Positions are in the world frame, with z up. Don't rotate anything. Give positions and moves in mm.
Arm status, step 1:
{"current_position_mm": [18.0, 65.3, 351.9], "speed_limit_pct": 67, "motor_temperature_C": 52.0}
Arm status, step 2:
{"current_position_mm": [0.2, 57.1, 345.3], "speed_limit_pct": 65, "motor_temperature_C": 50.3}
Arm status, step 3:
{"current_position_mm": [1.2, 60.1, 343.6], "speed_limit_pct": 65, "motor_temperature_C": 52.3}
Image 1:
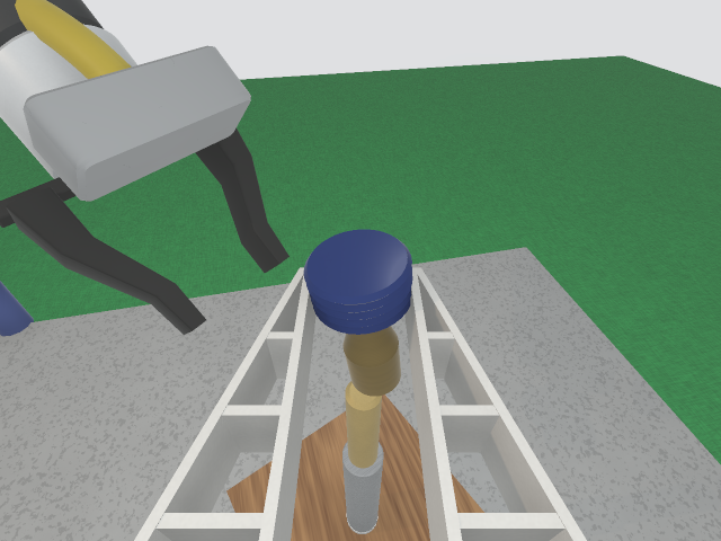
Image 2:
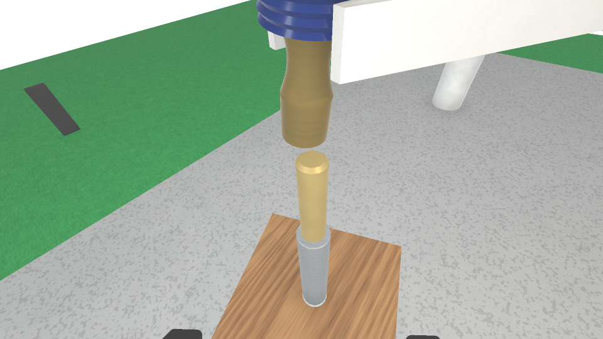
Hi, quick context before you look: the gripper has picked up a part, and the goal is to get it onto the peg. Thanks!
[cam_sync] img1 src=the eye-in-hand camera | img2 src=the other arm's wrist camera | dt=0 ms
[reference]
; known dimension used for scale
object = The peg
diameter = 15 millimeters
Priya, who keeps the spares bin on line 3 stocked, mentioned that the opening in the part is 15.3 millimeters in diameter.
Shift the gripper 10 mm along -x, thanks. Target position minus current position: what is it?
[-10.0, 0.0, 0.0]
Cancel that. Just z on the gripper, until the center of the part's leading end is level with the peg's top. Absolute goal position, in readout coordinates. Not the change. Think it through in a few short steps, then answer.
Now at [1.2, 60.1, 343.6]
Move by [0.0, 0.0, -11.9]
x: 1.2 + 0.0 = 1.2
y: 60.1 + 0.0 = 60.1
z: 343.6 - 11.9 = 331.7
So: [1.2, 60.1, 331.7]
